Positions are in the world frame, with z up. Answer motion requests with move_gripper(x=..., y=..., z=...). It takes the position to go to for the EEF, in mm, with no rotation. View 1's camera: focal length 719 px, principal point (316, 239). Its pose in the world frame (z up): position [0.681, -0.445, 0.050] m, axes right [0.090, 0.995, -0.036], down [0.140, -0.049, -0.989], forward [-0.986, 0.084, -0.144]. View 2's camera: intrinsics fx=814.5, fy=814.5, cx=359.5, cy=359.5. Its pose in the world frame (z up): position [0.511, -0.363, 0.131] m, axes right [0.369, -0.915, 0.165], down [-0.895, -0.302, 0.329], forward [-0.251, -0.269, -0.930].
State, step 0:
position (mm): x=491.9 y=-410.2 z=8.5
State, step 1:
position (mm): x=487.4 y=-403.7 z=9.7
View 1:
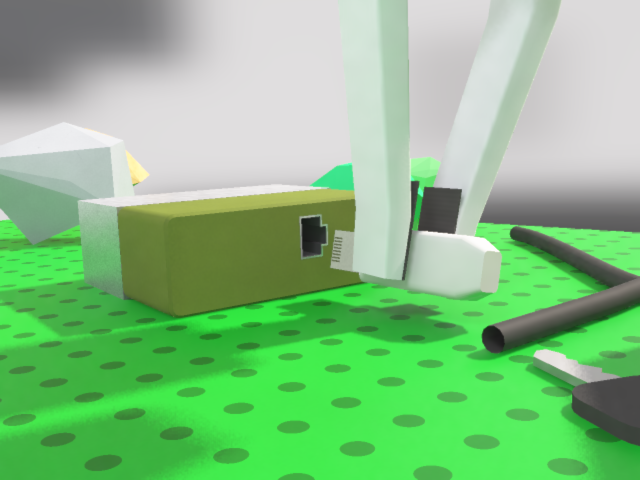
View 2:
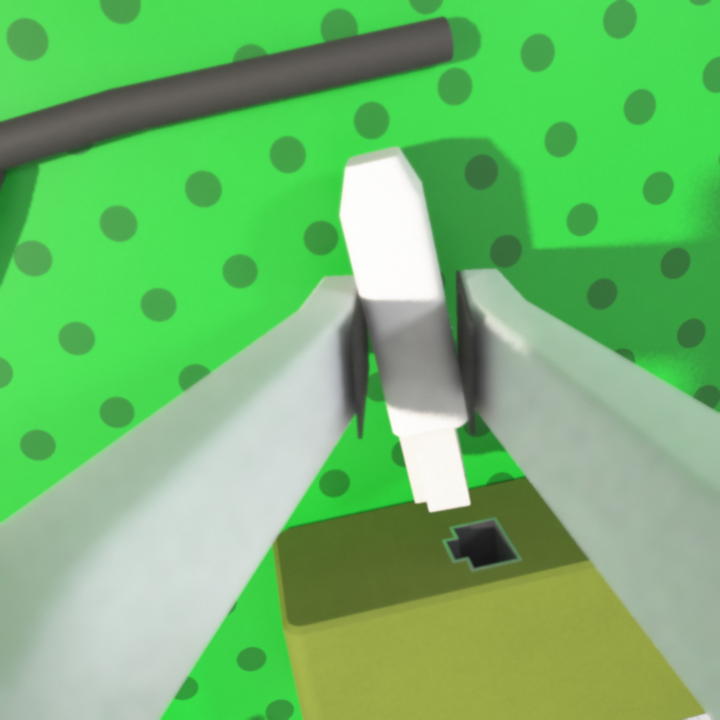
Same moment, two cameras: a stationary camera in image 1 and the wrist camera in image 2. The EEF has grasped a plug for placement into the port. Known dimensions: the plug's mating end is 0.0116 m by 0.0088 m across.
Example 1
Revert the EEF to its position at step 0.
move_gripper(x=491.9, y=-410.2, z=8.5)
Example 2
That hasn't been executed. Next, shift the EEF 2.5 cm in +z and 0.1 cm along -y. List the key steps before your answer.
Now at x=487.4 y=-403.7 z=9.7
Move by x=0.0 y=-1.0 z=25.0
x: 487.4 + 0.0 = 487.4
y: -403.7 - 1.0 = -404.7
z: 9.7 + 25.0 = 34.7
=> move_gripper(x=487.4, y=-404.7, z=34.7)
